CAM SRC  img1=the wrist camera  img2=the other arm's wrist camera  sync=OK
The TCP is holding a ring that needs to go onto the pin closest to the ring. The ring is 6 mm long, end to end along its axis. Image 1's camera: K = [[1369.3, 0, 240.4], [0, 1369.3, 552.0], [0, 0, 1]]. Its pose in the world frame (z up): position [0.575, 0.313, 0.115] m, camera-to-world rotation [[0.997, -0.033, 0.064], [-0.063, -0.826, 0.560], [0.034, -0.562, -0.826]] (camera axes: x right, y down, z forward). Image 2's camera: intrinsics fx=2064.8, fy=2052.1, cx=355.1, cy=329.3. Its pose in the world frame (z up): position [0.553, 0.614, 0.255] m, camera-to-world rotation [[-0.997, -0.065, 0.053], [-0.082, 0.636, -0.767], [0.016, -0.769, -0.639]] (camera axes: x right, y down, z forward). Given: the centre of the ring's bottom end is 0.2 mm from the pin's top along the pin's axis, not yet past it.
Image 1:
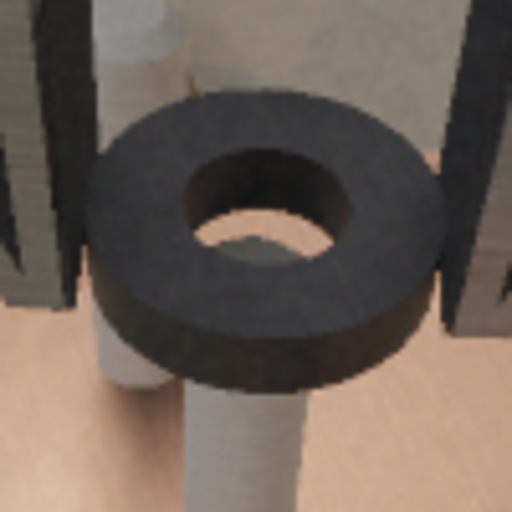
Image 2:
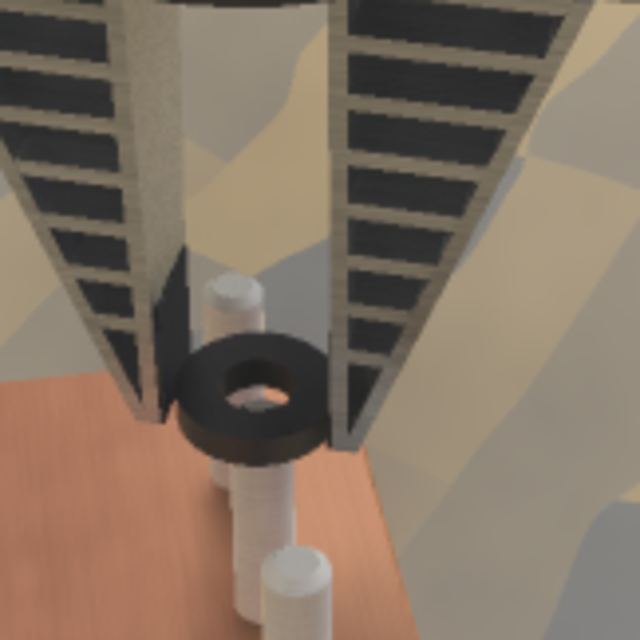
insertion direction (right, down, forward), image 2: [-0.02, 0.77, 0.64]
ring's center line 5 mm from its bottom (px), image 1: (265, 211)
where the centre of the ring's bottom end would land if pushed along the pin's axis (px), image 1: (262, 266)
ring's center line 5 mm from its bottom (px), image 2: (257, 387)
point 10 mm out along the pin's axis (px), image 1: (260, 154)
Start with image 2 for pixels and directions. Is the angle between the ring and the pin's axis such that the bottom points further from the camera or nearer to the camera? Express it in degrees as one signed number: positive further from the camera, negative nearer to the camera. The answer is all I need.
0
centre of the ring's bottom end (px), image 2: (258, 412)
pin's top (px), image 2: (262, 413)
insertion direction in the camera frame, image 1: [-0.03, 0.56, 0.83]
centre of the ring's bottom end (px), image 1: (262, 265)
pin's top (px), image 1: (253, 267)
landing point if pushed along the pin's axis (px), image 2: (258, 412)
